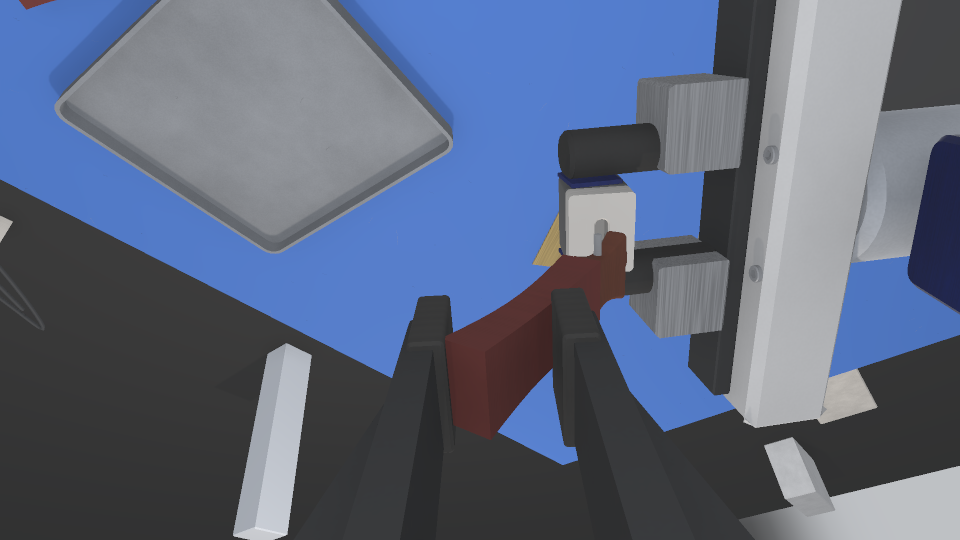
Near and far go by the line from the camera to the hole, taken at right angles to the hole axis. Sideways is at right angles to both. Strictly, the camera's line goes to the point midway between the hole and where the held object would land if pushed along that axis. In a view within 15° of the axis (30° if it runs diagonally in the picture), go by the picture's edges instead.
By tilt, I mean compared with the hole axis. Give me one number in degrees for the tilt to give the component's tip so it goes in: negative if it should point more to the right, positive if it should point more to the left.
+30°
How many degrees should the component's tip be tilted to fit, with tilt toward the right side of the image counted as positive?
-30°
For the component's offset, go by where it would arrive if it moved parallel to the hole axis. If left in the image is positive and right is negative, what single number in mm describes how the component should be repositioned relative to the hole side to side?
+2.0 mm
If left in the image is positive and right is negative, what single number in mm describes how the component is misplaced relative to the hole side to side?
-2.0 mm
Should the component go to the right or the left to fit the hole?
It should go to the left.
